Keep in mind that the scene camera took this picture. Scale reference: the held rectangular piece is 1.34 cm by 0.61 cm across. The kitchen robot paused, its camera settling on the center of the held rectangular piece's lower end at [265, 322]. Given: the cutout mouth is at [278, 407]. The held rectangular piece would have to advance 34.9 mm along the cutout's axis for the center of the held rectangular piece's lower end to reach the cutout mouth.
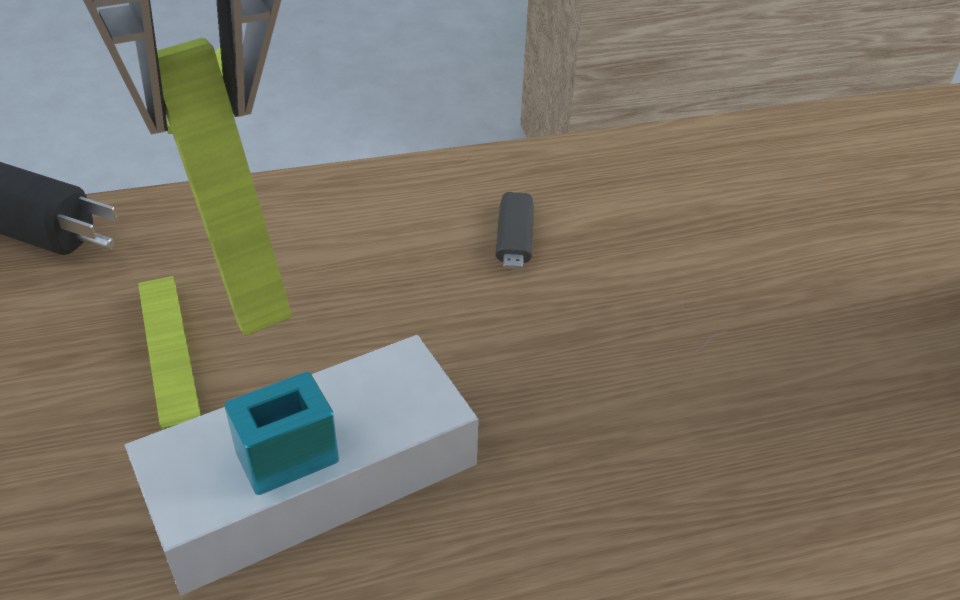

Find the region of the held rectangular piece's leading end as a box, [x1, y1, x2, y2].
[242, 310, 289, 335]
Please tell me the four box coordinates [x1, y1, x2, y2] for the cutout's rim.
[248, 388, 308, 426]
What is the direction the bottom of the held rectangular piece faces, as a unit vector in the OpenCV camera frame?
[0.11, 0.78, 0.61]
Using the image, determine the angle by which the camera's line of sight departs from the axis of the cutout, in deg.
41.4
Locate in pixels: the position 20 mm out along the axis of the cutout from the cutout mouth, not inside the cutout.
[269, 360]
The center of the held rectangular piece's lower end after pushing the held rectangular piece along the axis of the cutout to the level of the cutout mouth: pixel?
[281, 408]
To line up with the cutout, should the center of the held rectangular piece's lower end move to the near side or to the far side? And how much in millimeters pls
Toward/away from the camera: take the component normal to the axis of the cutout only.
1 mm to the far side
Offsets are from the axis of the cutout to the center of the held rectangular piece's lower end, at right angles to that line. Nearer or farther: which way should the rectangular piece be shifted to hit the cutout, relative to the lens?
Farther
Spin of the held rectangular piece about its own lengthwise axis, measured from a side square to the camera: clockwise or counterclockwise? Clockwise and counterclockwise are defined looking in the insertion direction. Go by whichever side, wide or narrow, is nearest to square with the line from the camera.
Counterclockwise
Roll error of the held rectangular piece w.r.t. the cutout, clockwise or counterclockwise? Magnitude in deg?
0.5° clockwise
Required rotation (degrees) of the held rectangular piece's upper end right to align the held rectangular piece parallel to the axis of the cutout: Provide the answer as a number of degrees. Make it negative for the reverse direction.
+5.8
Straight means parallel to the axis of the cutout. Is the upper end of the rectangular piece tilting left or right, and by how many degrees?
Left, 5.8 degrees
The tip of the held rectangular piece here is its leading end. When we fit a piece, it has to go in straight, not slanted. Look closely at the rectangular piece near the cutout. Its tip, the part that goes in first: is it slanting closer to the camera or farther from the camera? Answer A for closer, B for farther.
A
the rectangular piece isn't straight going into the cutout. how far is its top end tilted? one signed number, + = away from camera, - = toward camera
+7.0°
